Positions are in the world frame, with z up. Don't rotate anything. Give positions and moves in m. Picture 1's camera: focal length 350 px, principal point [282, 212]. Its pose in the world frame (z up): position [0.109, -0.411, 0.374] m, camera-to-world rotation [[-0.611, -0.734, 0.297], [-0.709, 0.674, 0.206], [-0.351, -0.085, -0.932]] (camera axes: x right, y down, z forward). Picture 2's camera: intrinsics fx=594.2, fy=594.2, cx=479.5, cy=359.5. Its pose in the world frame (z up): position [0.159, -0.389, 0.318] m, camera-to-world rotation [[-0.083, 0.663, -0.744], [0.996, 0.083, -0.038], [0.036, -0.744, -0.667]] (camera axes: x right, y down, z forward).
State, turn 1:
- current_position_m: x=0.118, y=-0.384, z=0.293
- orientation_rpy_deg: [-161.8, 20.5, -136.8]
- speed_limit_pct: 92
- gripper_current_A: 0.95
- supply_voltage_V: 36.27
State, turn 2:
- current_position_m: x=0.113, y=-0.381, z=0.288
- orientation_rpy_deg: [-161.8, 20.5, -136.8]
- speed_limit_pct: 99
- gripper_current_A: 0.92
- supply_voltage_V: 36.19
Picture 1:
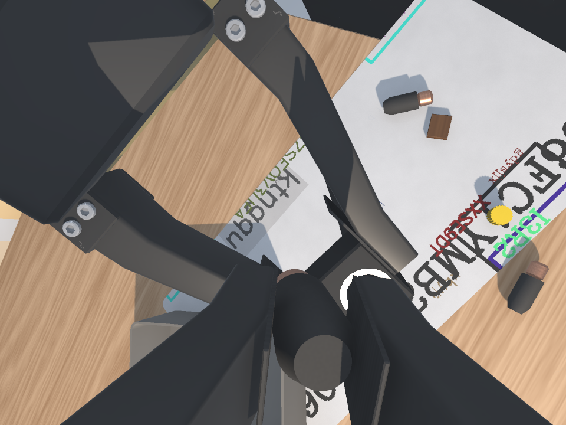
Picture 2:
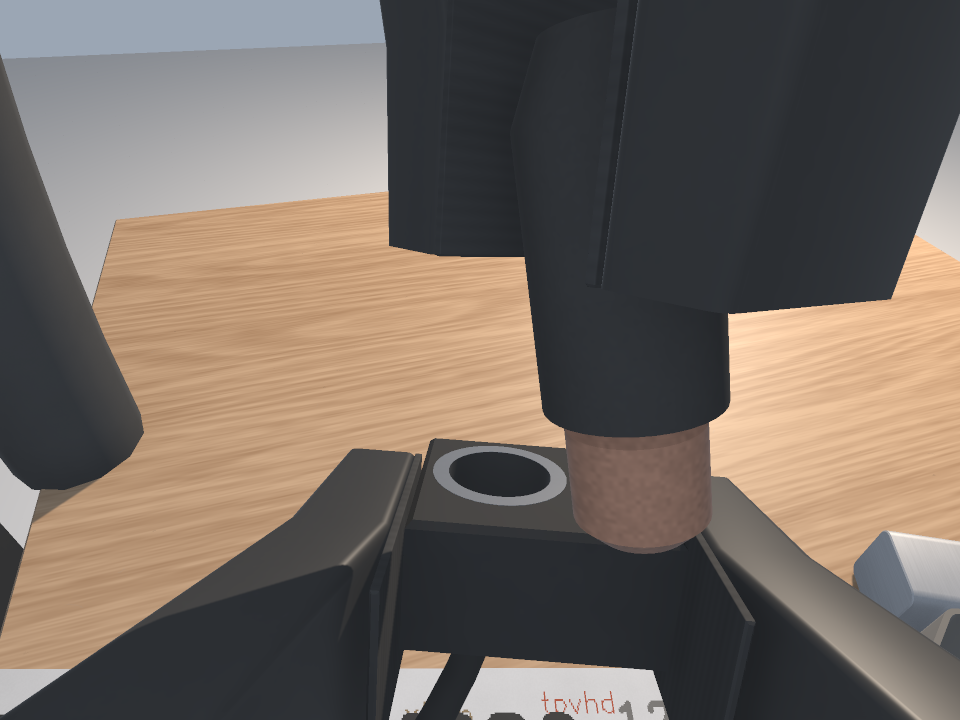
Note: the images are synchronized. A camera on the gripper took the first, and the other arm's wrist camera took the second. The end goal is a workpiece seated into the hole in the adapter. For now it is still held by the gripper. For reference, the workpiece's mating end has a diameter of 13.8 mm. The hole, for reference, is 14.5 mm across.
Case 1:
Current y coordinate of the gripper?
-0.381
